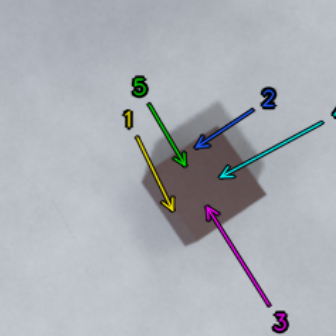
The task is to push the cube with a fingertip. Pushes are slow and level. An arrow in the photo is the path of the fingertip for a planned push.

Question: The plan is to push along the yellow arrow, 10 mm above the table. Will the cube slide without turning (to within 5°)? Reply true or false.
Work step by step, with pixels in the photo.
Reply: The push goes from (137, 137) to (172, 210).
In the photo, it goes mostly down.
The center of mass is at (200, 188).
The push's line passes left of the center of mass.
Pushing down, left of the center of mass, turns it counterclockwise.
Answer: false
